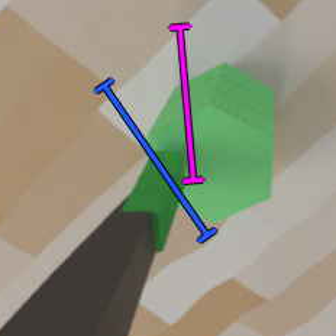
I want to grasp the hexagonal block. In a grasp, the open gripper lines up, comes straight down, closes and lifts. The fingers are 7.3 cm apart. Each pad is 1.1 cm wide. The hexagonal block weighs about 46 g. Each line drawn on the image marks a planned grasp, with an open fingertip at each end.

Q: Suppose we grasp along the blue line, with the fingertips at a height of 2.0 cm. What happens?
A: A finger catches its edge, and pushes it aside.
